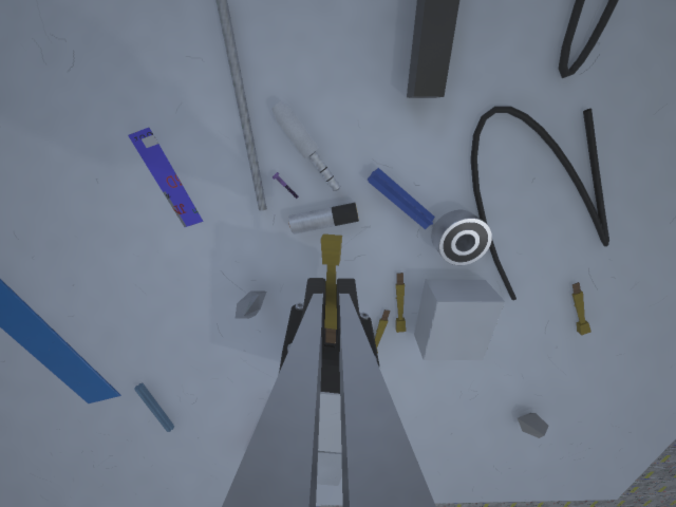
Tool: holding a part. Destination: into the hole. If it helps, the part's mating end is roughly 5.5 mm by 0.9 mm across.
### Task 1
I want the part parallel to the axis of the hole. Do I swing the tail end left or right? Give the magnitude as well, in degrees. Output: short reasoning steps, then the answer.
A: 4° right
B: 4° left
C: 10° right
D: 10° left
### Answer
Tip at x=330, y=342
50 mm back along its center line: x=331, y=263
If it were straight, that would be at x=350, y=264
The difference has a component of 18.8 px left
At about 2.13 px/mm, that's 18.8 / 2.13 = 8.8 mm
Its tail end leans asin(8.8 / 50) = 10° that way, so its tip points right
Answer: C
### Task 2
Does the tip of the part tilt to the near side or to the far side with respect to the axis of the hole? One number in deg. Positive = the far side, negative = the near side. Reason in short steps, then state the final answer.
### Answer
Tip at x=330, y=342
50 mm back along its center line: x=331, y=263
If it were straight, that would be at x=350, y=264
The difference has a component of 1.6 px to the near side
At about 1.02 px/mm, that's 1.6 / 1.02 = 1.6 mm
Its tail end leans asin(1.6 / 50) = 2° that way, so its tip points to the far side
Answer: 2
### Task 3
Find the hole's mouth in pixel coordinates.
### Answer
x=329, y=346
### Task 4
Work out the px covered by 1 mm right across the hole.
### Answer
1.8
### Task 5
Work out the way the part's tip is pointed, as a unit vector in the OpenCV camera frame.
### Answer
[-0.02, 0.89, 0.46]
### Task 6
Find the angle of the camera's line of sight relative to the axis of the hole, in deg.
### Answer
45
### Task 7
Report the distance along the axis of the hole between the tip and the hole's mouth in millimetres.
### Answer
2.7 mm
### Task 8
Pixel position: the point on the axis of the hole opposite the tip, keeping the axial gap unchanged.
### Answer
x=330, y=342
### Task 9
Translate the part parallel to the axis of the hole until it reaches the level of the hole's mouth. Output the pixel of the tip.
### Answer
x=329, y=346
